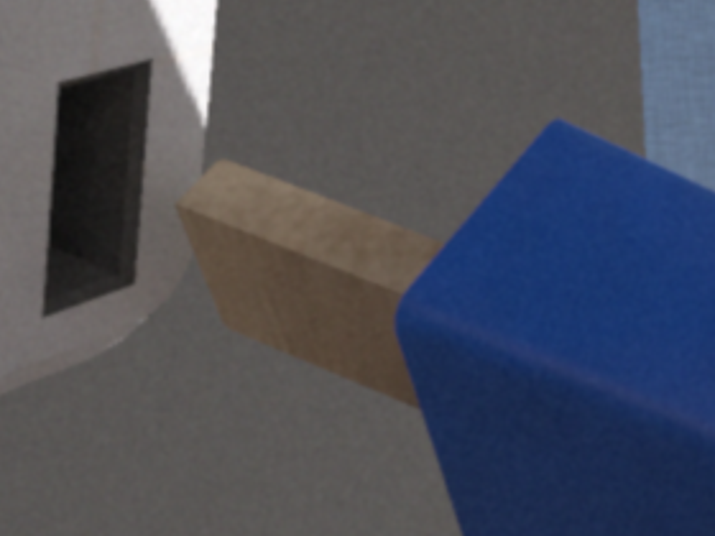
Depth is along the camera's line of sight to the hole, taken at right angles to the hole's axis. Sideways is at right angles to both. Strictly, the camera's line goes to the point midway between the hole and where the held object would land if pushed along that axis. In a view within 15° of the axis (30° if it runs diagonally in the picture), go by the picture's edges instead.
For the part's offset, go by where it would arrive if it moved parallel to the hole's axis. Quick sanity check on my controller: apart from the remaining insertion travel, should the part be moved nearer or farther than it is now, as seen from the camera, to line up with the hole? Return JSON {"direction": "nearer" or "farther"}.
{"direction": "nearer"}
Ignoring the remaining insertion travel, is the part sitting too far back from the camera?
Yes.
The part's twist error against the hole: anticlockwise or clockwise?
The twist error is anticlockwise.
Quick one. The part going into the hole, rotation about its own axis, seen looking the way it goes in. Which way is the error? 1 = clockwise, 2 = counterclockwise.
2
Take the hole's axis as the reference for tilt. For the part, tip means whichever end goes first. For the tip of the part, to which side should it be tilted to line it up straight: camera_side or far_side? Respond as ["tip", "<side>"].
["tip", "far_side"]
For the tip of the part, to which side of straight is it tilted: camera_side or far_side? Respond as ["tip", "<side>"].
["tip", "camera_side"]
